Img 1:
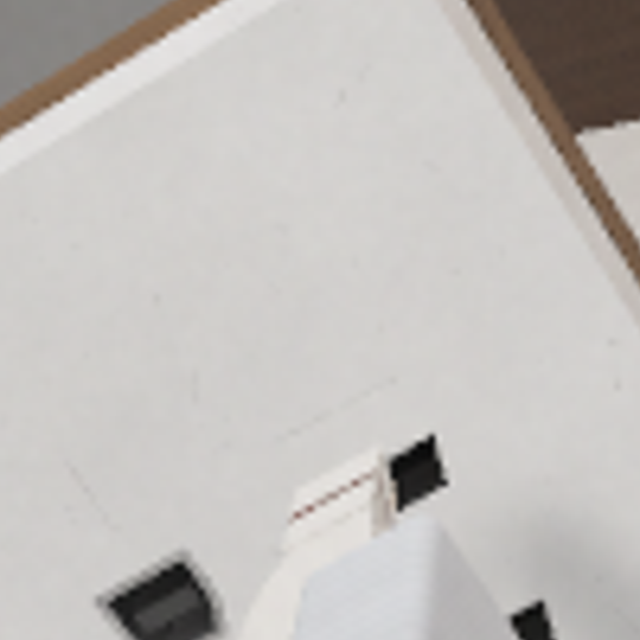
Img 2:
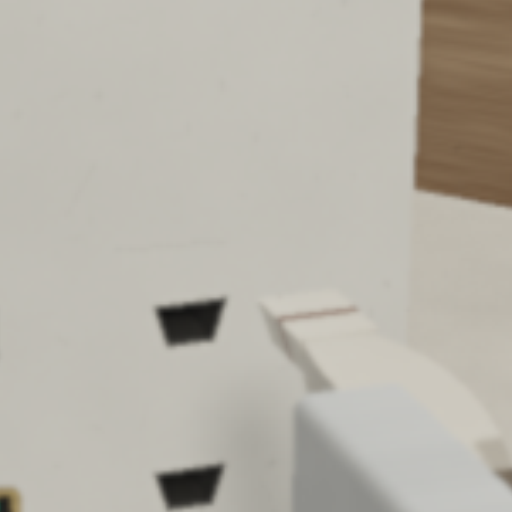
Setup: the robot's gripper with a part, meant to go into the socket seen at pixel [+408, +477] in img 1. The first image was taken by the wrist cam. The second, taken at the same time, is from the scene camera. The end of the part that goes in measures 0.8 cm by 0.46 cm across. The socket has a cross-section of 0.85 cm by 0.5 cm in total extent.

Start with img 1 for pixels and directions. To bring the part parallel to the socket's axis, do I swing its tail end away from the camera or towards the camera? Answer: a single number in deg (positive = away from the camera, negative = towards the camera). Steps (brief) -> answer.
If it were straight, the part would be seen about 24° from end-on
It's seen about 24° from end-on
Its tail end leans 24 - 24 = 0°
Answer: 0
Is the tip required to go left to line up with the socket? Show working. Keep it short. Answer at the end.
Tip at (354, 488), socket at (408, 477)
Gap along the axis ≈ 24.7 mm
Pushed straight in, it lands at (365, 375)
Its miss has a component of 50.0 px left
Scale that way ≈ 11.08 px/mm
Offset = 50.0 / 11.08 = 4.5 mm
Answer: no
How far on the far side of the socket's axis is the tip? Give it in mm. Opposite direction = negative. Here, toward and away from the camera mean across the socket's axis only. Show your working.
Img 1: tip at (354, 488), socket at (408, 477)
Img 2: tip at (295, 315), socket at (190, 323)
Let g be the gap along the axis, d the offset away from img 1's camera, and s the offset to the right in img 1
s ≈ -4.5 mm
In img 1 it looks 1.1 mm out along the axis: 0.41 g + 0.91 d + 0.02 s = 1.1
In img 2 it looks 8.1 mm across the axis (right is positive): -0.96 d + 0.28 s = 8.1
Solving: g = 24.5 mm, d = -9.8 mm
Answer: -9.8
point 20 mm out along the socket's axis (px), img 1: (404, 575)
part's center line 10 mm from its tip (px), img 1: (344, 541)
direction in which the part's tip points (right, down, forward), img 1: [0.01, -0.38, 0.93]
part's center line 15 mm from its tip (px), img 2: (352, 370)
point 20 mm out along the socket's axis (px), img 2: (257, 397)
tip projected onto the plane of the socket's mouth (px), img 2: (209, 228)
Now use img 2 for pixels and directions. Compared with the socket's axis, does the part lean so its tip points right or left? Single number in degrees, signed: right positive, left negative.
1
